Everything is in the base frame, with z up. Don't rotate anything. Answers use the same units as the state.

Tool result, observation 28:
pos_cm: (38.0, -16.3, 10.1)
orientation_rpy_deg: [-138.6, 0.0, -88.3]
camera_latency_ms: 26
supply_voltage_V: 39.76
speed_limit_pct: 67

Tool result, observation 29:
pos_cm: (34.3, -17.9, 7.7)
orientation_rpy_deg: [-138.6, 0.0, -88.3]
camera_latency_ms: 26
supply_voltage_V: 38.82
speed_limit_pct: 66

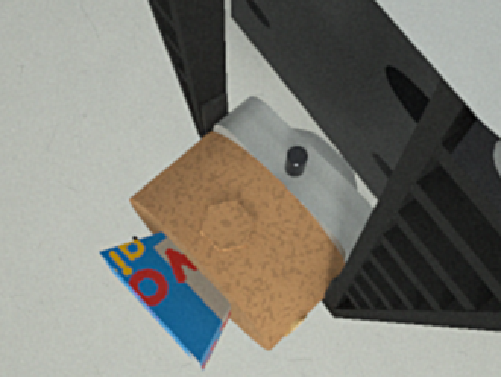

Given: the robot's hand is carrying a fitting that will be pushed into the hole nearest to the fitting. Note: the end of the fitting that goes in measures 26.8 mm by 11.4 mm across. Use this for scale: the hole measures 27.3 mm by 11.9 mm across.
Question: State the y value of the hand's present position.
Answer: -17.9
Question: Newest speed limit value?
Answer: 66%
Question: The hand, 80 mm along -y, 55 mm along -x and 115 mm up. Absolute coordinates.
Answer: (28.8, -25.9, 19.2)
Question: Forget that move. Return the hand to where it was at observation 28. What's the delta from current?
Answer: (3.7, 1.6, 2.4)
